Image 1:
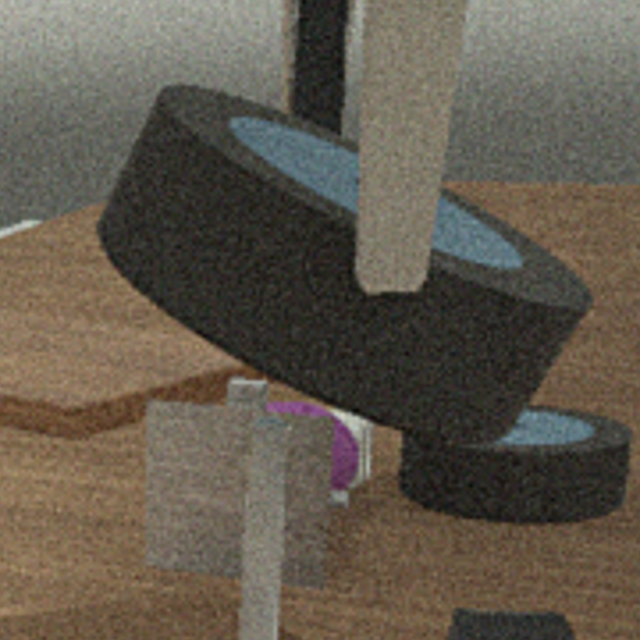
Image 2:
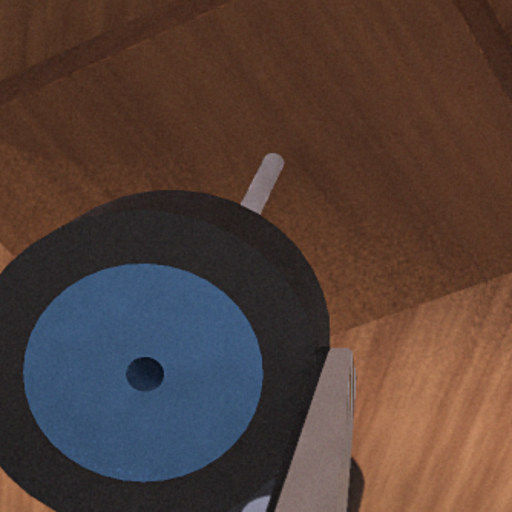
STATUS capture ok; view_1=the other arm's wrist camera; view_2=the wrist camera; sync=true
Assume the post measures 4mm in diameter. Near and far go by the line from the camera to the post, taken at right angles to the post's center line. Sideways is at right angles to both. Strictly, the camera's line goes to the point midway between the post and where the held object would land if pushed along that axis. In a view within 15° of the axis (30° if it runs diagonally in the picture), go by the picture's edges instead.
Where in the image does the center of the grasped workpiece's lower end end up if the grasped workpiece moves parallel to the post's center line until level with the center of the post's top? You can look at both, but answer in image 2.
(198, 293)

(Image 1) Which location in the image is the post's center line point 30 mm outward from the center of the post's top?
(284, 119)

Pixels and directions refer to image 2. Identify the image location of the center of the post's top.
(202, 305)

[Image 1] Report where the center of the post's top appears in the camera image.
(269, 421)

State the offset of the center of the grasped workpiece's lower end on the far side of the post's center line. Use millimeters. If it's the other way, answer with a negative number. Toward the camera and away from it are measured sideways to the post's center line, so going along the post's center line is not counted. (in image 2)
-2.1

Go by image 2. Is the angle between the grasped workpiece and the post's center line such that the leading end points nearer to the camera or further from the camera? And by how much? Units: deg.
25° further

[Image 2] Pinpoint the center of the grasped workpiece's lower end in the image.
(177, 336)

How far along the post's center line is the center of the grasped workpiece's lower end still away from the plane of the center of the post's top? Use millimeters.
9.7 mm

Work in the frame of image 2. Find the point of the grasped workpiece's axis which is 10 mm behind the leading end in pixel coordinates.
(156, 360)

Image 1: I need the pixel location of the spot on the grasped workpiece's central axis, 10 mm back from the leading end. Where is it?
(349, 237)

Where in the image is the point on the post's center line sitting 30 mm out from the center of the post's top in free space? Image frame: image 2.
(127, 456)

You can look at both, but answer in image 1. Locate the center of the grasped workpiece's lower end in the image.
(299, 326)

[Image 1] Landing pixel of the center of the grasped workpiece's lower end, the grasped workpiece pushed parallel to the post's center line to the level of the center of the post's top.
(294, 421)
